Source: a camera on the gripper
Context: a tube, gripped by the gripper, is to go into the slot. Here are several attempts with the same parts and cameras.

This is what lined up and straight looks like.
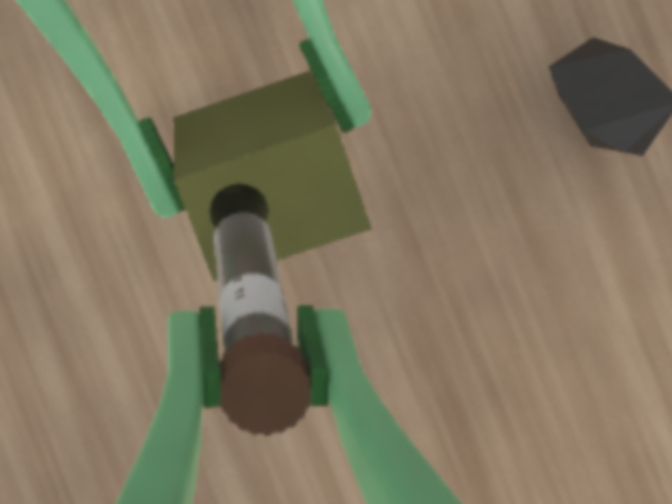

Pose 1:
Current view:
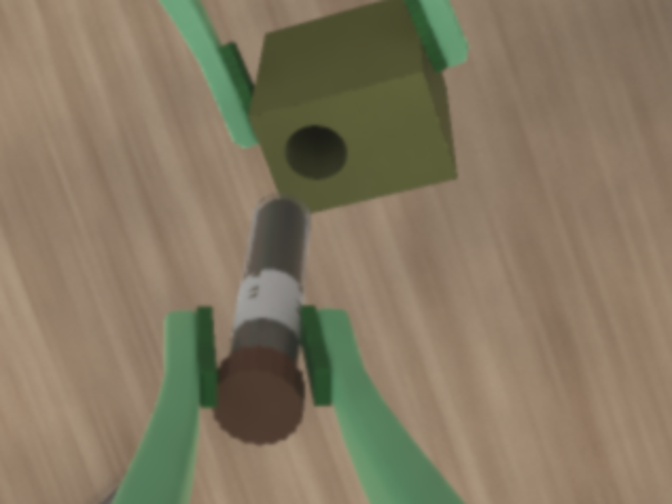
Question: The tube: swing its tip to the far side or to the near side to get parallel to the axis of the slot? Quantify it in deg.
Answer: 2.5° to the near side

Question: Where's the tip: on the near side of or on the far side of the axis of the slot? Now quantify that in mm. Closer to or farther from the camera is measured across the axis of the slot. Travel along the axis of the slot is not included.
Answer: 8.6 mm to the far side
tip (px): (282, 215)
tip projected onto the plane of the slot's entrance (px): (285, 191)
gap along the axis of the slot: 8.3 mm
